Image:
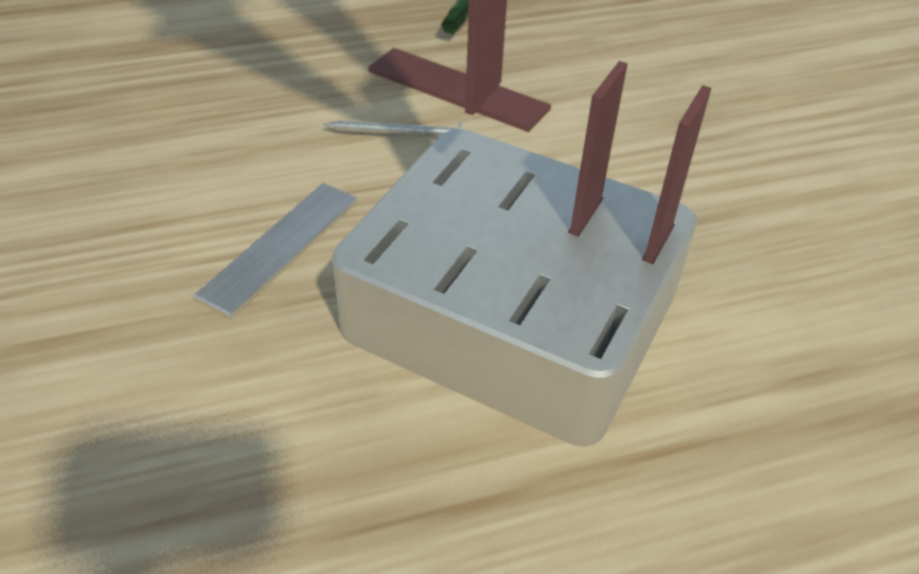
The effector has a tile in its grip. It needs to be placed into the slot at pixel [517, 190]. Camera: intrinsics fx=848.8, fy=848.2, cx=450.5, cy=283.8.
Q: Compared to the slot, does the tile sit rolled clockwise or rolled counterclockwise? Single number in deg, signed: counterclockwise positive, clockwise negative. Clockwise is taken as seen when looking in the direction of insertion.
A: +2
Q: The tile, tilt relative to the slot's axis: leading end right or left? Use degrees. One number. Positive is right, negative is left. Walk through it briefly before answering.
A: Leading end at (483, 97)
30 mm back along its center line: (488, 6)
If it were straight, that would be at (488, 6)
The difference has a component of 0.0 px right
At about 3.58 px/mm, that's 0.0 / 3.58 = 0.0 mm
Its top leans asin(0.0 / 30) = 0° that way
Answer: 0
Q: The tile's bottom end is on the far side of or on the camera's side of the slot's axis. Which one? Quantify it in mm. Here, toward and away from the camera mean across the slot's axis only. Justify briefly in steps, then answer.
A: Leading end at (483, 97), slot at (517, 190)
Gap along the axis ≈ 30.5 mm
Pushed straight in, it lands at (479, 176)
Its miss has a component of 11.4 px away from the camera
Scale that way ≈ 1.95 px/mm
Offset = 11.4 / 1.95 = 5.8 mm
Answer: far side, 5.8 mm
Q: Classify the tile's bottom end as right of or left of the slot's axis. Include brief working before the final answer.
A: Leading end at (483, 97), slot at (517, 190)
Gap along the axis ≈ 30.5 mm
Pushed straight in, it lands at (479, 176)
Its miss has a component of 38.9 px left
Scale that way ≈ 3.05 px/mm
Offset = 38.9 / 3.05 = 12.8 mm
Answer: left
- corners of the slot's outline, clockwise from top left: (526, 170), (535, 174), (507, 210), (498, 206)
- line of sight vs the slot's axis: 50°
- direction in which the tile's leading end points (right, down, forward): [-0.02, 0.69, 0.73]
